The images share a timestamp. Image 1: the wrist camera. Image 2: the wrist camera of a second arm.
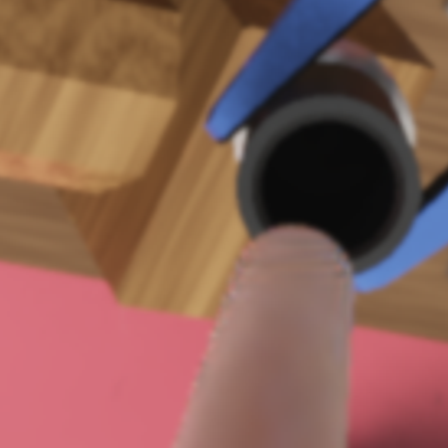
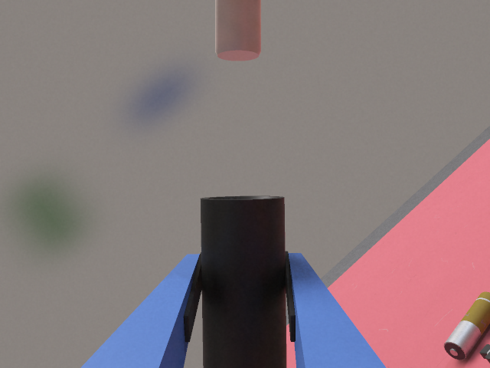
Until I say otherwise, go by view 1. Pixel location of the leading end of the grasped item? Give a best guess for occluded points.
(292, 285)
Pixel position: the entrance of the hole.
(328, 188)
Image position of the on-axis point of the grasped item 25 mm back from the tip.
(281, 347)
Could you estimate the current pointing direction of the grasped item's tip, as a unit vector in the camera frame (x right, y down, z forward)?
[0.10, -0.15, 0.98]
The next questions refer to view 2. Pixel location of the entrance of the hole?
(242, 197)
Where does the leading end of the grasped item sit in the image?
(238, 55)
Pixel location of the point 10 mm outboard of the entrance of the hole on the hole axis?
(241, 153)
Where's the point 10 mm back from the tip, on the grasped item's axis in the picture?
(237, 13)
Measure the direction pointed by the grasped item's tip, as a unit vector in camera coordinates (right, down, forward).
[0.00, 1.00, -0.02]
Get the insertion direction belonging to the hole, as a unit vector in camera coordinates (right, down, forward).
[0.01, 1.00, 0.02]
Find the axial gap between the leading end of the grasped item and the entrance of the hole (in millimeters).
33.2
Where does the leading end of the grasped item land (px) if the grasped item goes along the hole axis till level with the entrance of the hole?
(240, 196)
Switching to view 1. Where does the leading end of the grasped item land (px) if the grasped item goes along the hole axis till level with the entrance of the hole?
(294, 228)
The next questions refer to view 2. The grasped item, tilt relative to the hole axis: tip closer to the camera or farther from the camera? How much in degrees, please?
2.0 deg closer
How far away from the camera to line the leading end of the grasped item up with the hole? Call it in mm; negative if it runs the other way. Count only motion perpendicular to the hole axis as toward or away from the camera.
-5.4
